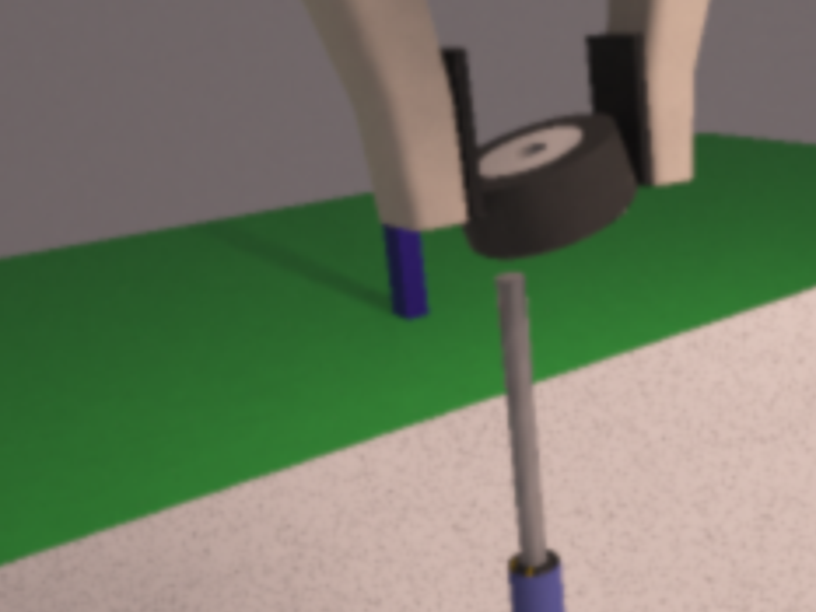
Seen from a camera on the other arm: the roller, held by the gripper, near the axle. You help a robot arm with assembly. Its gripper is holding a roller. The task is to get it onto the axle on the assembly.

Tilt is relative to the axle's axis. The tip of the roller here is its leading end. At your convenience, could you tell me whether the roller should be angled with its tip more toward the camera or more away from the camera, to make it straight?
Toward
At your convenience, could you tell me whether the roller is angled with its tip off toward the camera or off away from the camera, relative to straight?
Away
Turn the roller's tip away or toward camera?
toward
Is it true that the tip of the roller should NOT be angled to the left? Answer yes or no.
no
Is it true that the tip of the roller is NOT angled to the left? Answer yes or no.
yes
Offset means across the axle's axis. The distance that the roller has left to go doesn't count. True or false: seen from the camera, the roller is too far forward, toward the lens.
True
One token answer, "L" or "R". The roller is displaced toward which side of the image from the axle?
R
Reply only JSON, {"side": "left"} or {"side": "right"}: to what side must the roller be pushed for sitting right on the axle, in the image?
{"side": "left"}
